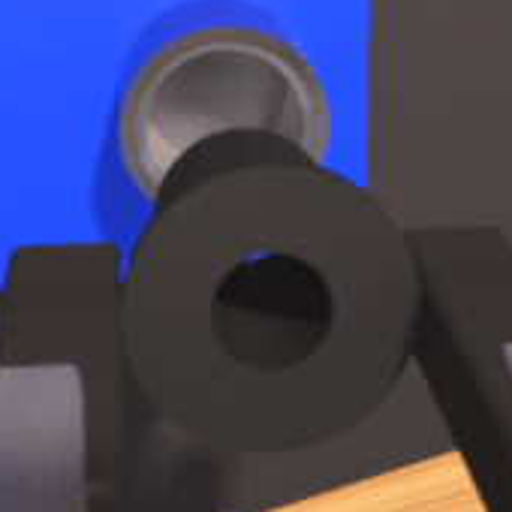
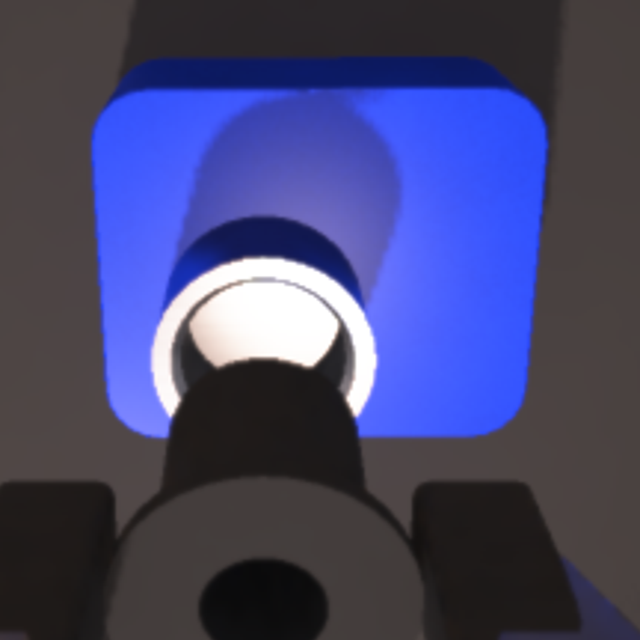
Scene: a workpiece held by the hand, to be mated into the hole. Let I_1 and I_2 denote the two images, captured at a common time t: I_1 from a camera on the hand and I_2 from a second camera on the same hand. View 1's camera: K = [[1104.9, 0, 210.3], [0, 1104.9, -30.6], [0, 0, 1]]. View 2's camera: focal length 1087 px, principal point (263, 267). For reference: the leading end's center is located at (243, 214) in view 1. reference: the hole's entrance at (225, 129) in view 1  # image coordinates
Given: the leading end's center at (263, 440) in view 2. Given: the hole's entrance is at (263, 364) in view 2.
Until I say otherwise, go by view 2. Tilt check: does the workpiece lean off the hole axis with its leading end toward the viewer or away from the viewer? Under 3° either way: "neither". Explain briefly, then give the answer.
If it were straight, the workpiece would be seen about 30° from end-on
It's seen about 34° from end-on
Its rear end leans 34 - 30 = 4° away from the viewer, so its leading end points toward the viewer
Answer: toward
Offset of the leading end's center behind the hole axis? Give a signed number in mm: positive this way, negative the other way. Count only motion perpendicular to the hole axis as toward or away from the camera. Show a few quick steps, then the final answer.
View 2: leading end at (263, 440), hole at (263, 364)
View 1: leading end at (243, 214), hole at (225, 129)
Let g be the gap along the axis, d the offset away from view 2's camera, and s the offset to the right in view 2
s ≈ 0.0 mm
In view 2 it looks 6.9 mm out along the axis: 0.43 g + 0.9 d = 6.9
In view 1 it looks 8.4 mm out along the axis: 0.35 g - 0.91 d - 0.22 s = 8.4
Solving: g = 19.6 mm, d = -1.7 mm
Answer: -1.7
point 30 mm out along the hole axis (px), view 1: (255, 245)
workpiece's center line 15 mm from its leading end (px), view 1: (261, 275)
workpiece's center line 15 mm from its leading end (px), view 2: (263, 547)
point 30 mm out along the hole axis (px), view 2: (263, 522)
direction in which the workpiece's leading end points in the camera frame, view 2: [0.00, -0.42, 0.91]
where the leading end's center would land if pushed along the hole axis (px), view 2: (263, 350)
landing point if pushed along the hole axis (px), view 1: (225, 143)
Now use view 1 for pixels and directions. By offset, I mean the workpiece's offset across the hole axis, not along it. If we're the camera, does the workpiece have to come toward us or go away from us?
toward us
